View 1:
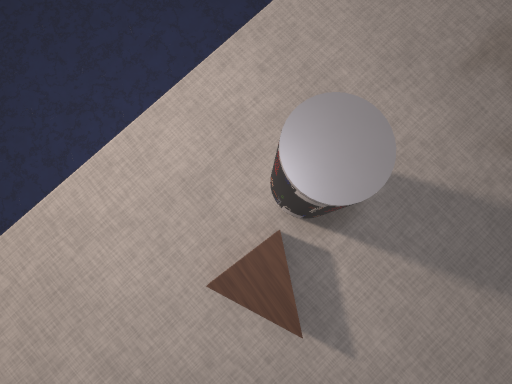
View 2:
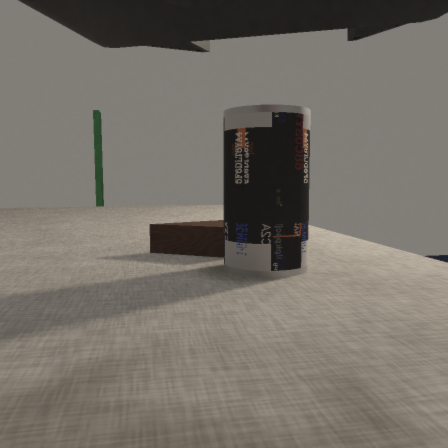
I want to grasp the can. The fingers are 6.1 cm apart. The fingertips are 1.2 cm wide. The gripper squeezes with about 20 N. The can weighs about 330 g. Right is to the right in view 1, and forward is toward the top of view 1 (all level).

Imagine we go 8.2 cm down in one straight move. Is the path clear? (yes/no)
yes
